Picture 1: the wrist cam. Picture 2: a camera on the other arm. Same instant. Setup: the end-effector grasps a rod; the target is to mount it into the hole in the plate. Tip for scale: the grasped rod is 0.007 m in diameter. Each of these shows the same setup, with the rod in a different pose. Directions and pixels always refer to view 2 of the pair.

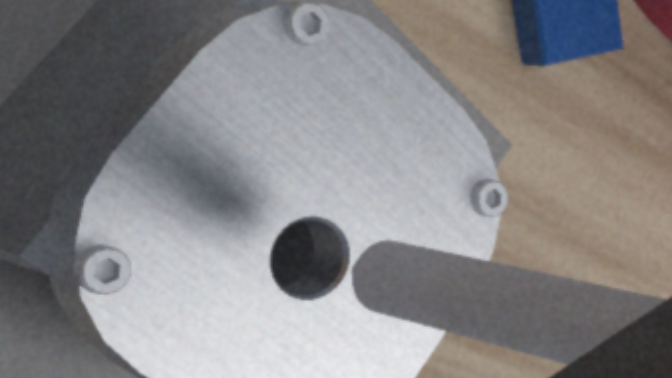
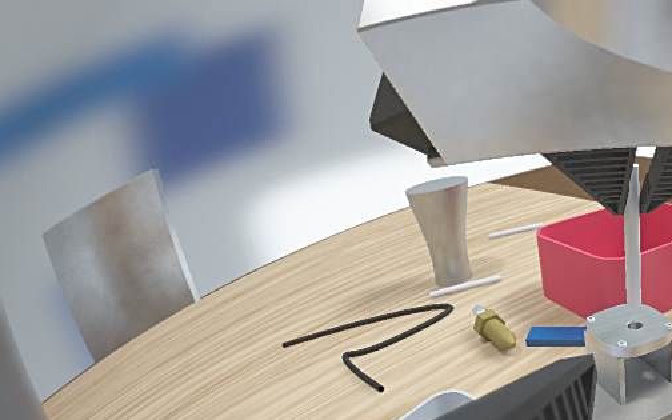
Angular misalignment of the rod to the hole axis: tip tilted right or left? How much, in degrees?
0°
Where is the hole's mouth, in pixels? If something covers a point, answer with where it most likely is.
(634, 325)
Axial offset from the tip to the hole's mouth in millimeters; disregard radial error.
8.4 mm

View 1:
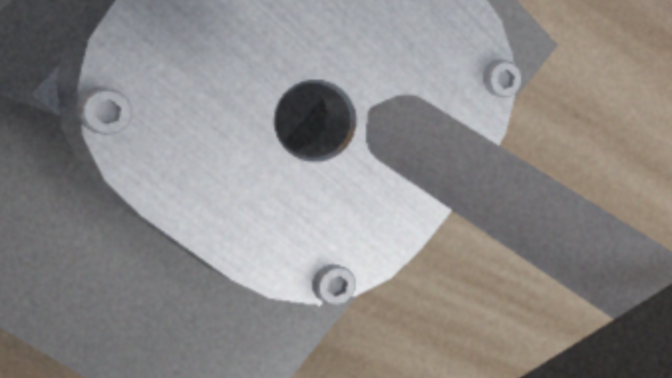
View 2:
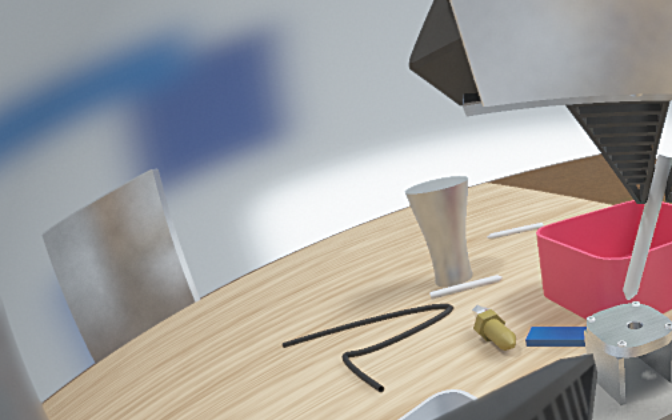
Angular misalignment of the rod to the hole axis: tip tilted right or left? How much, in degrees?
left, 15°
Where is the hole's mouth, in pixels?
(634, 325)
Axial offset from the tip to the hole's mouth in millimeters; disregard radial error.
14.9 mm

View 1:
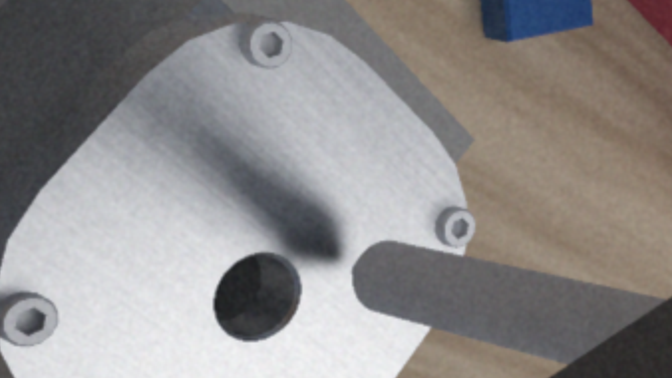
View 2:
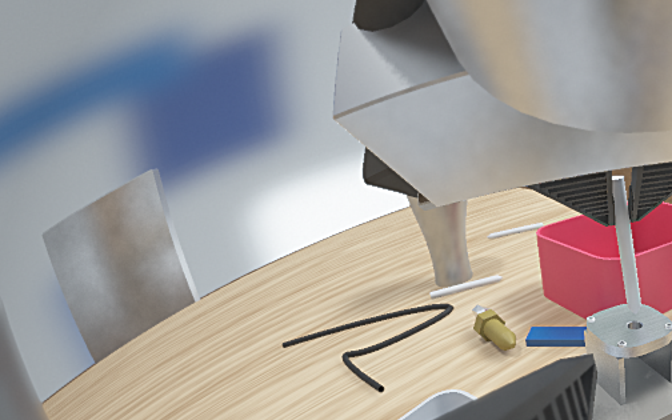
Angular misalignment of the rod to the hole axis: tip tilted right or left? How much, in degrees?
right, 6°
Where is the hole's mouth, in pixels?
(634, 325)
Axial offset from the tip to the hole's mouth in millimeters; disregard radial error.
1.7 mm
